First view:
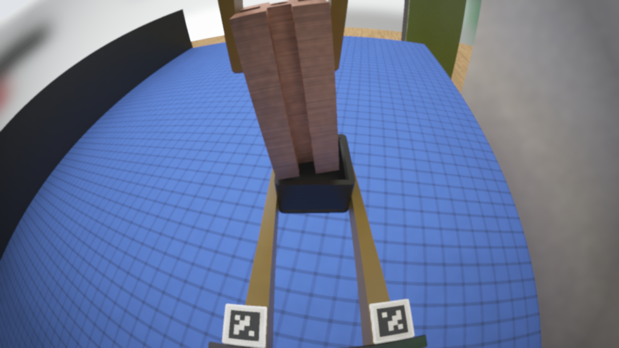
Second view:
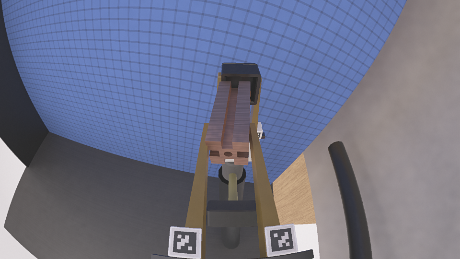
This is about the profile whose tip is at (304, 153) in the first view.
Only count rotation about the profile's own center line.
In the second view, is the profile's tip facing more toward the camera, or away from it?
Away
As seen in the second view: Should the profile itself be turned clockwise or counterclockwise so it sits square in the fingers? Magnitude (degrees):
Clockwise, 6 degrees
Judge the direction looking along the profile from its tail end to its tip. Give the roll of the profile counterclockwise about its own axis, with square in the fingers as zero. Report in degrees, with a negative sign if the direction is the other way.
6
